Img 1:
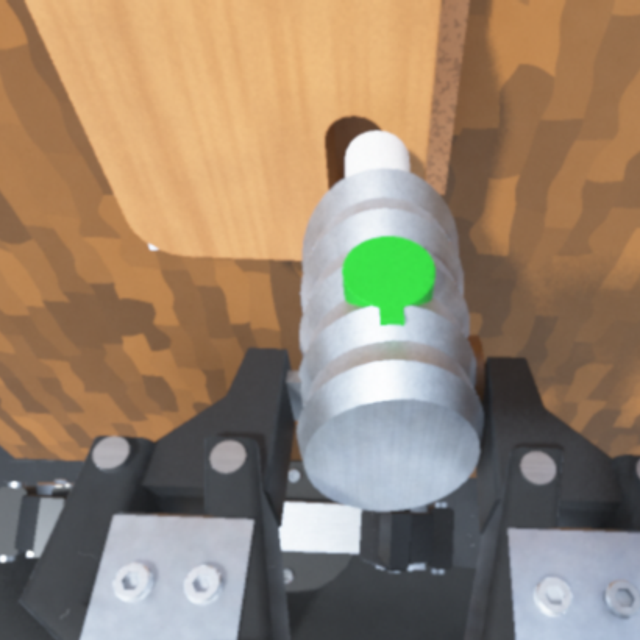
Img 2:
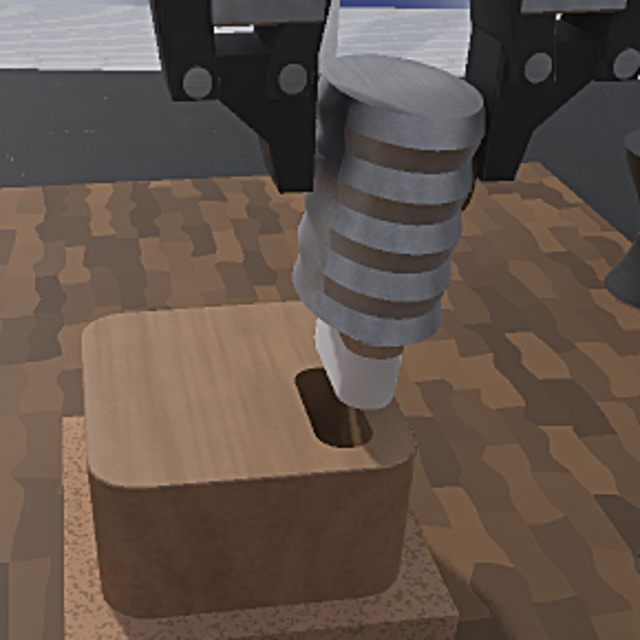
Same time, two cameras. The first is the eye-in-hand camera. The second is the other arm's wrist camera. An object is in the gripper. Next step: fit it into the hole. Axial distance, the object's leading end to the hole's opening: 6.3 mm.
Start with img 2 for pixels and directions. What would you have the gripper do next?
Tilt the object's tail end 5° left, pivoting on its leading end. Move the object 0.35 cm left and 0.37 cm to the near side. Then slide it straight in.
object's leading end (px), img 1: (376, 197)
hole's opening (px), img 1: (356, 185)
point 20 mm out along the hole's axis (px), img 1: (350, 259)
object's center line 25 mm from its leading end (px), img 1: (382, 300)
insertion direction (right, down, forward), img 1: [0.03, -0.86, 0.52]
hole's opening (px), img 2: (332, 405)
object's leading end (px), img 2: (351, 370)
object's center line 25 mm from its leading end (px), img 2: (371, 255)
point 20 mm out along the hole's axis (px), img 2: (338, 317)
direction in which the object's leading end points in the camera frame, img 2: [-0.07, 0.79, 0.61]
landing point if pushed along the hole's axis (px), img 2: (349, 397)
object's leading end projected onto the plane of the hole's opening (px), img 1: (377, 175)
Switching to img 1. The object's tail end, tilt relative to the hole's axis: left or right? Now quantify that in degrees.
5° right
